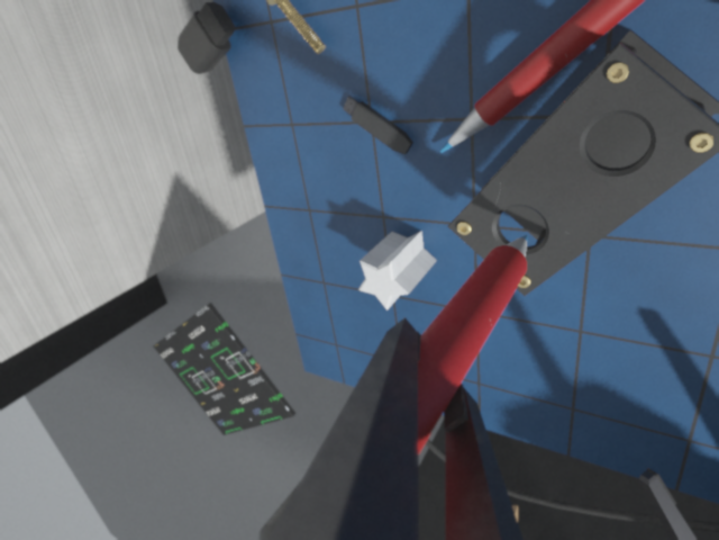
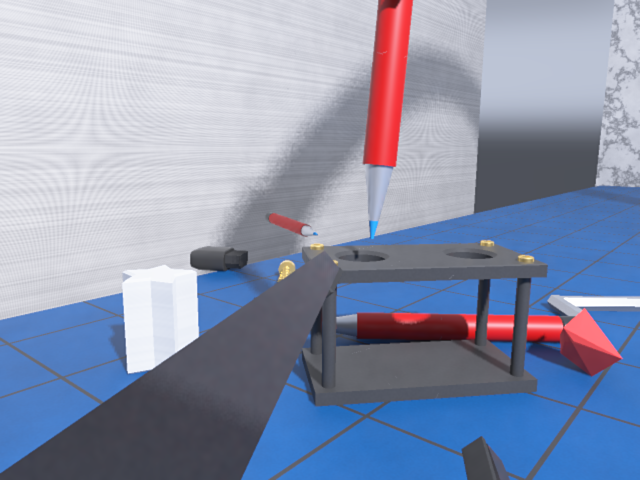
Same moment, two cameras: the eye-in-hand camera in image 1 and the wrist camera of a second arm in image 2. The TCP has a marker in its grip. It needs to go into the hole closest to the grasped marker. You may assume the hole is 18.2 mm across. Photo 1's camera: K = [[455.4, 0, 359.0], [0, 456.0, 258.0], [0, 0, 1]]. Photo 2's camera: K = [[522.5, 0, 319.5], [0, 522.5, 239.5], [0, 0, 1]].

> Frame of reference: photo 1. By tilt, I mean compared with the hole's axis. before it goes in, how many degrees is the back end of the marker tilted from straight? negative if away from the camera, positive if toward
+6°
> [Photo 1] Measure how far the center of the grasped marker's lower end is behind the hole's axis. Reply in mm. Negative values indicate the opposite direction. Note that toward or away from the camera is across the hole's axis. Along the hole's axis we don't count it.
-2.5
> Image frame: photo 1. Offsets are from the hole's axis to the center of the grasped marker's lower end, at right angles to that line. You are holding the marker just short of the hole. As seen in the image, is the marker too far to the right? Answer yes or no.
Yes
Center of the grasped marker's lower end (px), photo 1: (525, 236)
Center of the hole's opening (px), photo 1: (519, 230)
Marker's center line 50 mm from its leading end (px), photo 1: (485, 294)
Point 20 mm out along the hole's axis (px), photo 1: (505, 253)
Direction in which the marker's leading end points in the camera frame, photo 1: [0.51, -0.35, 0.78]
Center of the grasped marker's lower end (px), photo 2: (371, 238)
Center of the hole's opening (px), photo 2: (361, 255)
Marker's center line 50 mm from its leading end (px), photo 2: (385, 103)
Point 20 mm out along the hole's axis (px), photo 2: (362, 203)
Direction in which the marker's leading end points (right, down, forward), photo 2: [-0.09, 0.99, 0.10]
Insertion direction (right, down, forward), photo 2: [-0.01, 0.98, 0.18]
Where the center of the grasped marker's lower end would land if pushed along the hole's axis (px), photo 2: (371, 256)
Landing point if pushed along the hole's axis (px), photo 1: (530, 228)
